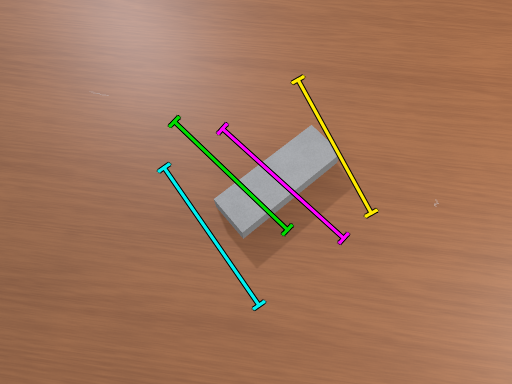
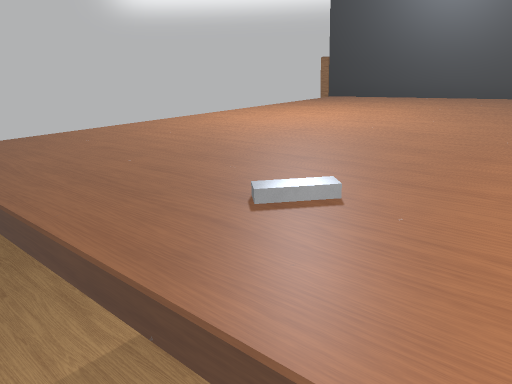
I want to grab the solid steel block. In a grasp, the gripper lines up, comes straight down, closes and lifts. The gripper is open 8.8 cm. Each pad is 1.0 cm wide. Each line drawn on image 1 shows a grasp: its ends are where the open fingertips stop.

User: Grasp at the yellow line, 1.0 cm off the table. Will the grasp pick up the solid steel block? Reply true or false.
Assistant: false
